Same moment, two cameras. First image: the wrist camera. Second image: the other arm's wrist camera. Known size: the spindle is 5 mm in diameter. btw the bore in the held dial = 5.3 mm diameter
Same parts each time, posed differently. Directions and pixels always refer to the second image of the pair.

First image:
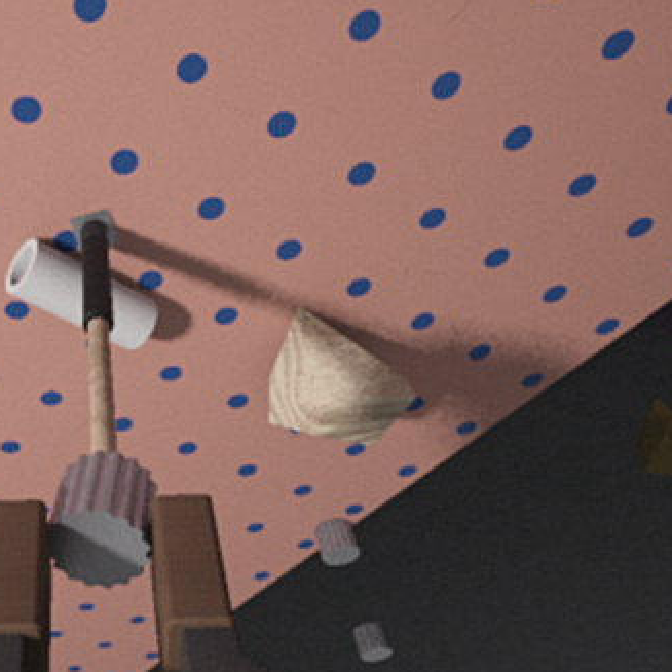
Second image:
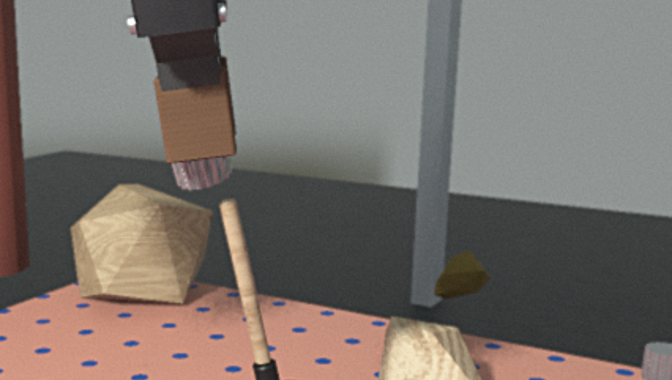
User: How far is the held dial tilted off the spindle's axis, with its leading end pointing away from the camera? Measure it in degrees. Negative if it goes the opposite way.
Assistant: 9
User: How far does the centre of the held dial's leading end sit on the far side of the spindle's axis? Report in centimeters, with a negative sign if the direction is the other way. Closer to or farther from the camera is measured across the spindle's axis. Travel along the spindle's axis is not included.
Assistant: 0.07
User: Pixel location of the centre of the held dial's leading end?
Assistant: [205, 177]
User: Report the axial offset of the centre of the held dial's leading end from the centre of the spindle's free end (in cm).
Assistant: 0.82 cm

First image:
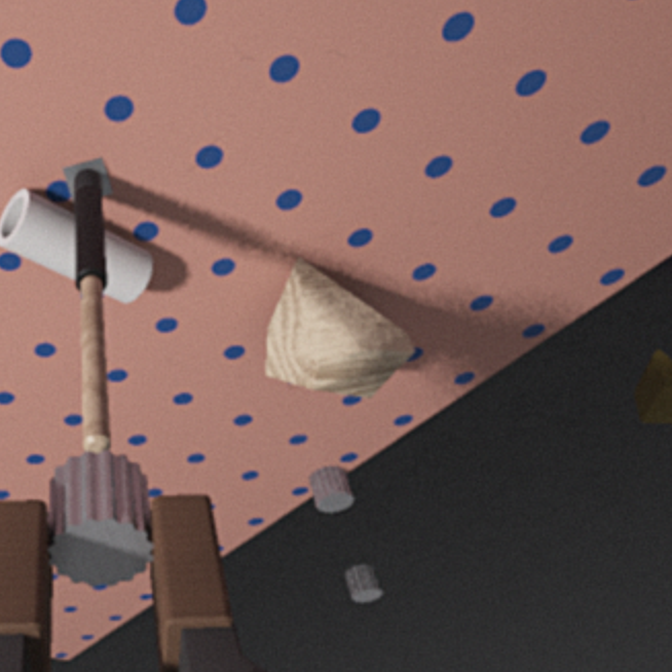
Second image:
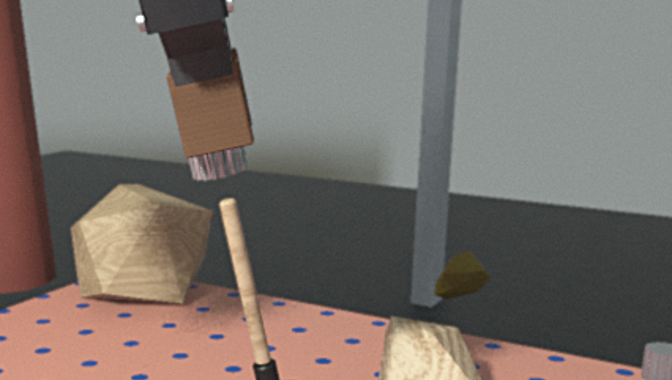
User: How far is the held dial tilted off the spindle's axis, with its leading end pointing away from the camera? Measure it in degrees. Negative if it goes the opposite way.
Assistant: 0
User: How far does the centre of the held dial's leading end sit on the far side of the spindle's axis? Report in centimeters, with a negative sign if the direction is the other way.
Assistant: 0.00
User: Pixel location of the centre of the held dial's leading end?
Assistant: [220, 171]
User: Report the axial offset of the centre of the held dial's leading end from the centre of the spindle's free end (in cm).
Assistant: 0.90 cm

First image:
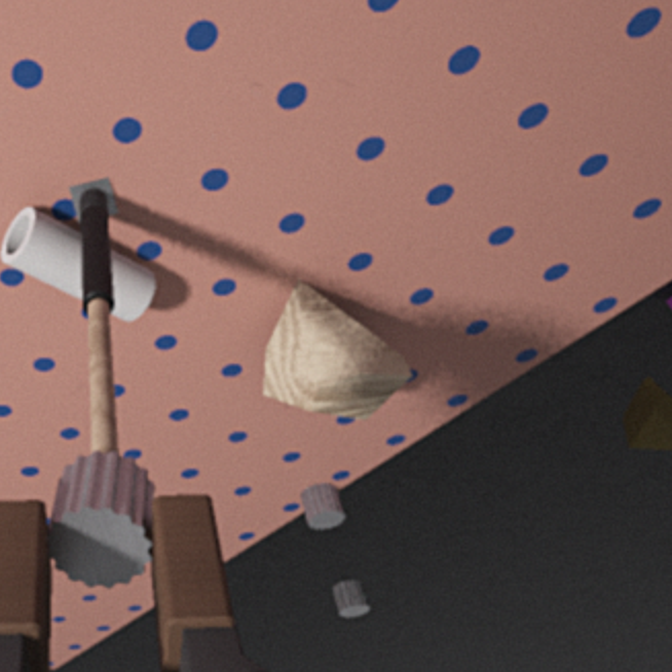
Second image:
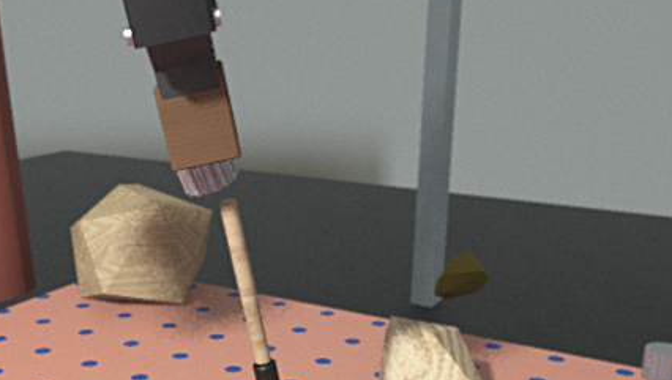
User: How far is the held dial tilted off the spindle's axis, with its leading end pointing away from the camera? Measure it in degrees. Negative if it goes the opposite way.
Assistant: 7
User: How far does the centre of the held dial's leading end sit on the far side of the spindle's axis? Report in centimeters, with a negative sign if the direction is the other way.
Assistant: 0.00
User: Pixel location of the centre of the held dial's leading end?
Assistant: [212, 182]
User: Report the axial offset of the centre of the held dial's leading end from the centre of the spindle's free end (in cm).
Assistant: 0.64 cm

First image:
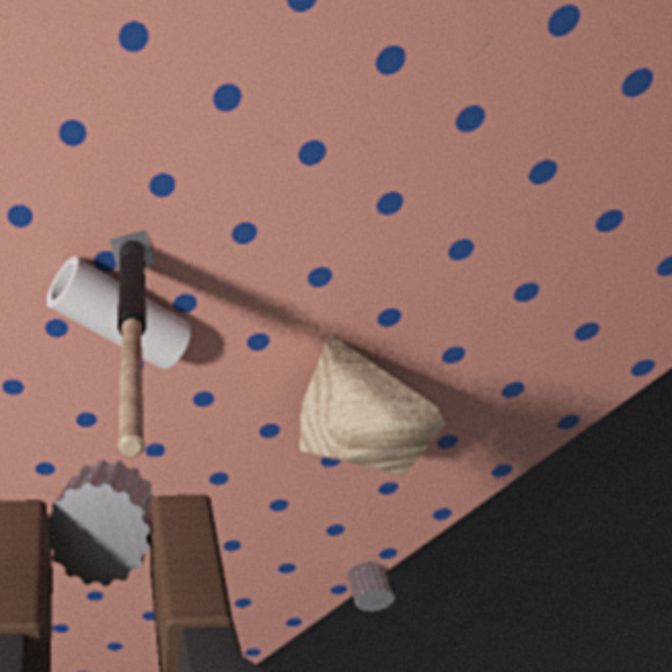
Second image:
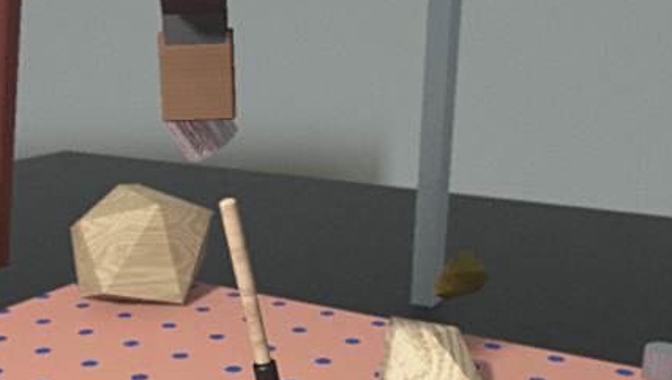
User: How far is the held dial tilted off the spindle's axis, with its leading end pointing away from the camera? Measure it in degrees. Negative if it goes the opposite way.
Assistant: 6
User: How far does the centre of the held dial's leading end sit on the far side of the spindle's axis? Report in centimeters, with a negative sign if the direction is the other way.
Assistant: -0.36
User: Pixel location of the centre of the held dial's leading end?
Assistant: [213, 144]
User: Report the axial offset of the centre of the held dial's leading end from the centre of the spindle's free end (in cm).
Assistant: 1.80 cm
